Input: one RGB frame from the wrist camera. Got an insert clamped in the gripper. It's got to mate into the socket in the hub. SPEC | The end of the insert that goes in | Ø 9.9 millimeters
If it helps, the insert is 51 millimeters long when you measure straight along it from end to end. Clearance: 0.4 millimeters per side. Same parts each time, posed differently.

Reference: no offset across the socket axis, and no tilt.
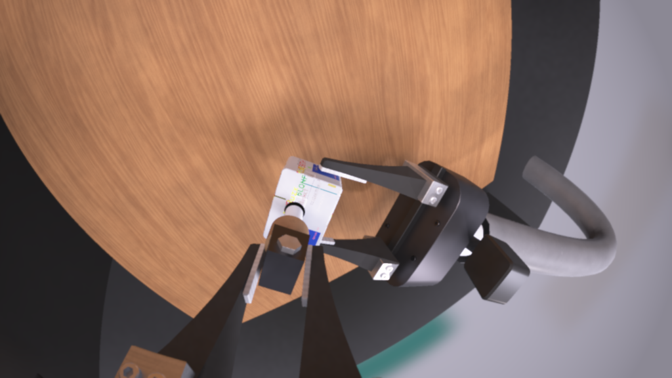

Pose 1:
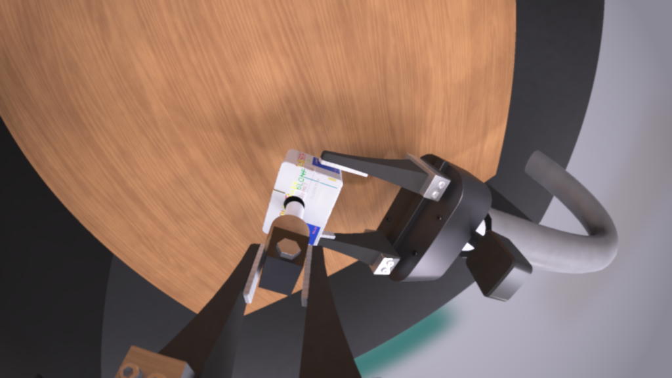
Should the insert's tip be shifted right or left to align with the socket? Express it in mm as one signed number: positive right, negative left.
-1

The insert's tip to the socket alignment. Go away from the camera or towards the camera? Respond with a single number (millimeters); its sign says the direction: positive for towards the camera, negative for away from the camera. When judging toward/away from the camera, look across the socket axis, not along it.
1
